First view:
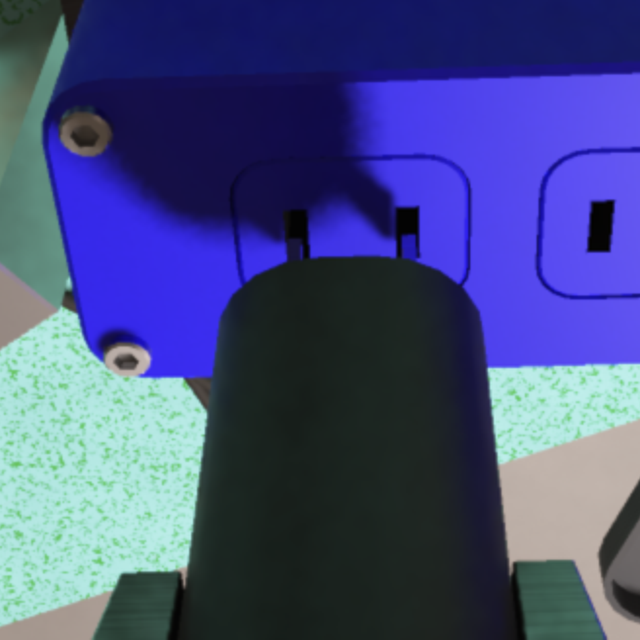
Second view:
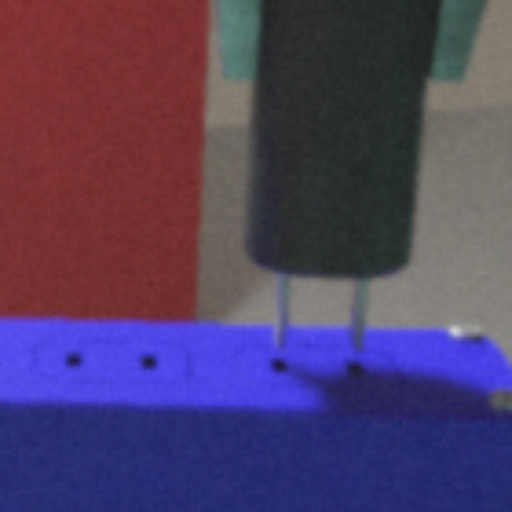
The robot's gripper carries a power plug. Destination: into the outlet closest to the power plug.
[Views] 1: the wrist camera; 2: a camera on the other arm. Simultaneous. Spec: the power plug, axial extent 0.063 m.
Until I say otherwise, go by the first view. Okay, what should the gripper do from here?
It's lined up and straight, so push it straight in.
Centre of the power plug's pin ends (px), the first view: (352, 256)
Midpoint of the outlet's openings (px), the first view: (352, 234)
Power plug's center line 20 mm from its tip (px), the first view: (351, 383)
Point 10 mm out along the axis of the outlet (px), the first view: (352, 291)
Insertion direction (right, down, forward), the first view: [-0.01, -0.57, 0.82]
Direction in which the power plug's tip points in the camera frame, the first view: [-0.01, -0.57, 0.82]
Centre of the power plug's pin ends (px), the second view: (317, 346)
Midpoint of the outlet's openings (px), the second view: (317, 366)
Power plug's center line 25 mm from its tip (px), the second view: (328, 203)
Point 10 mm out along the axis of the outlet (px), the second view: (321, 310)
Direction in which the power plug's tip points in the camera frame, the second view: [0.00, 0.95, 0.32]
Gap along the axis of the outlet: 3.4 mm
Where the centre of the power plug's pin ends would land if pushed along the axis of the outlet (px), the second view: (316, 365)
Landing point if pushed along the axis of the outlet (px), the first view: (352, 237)
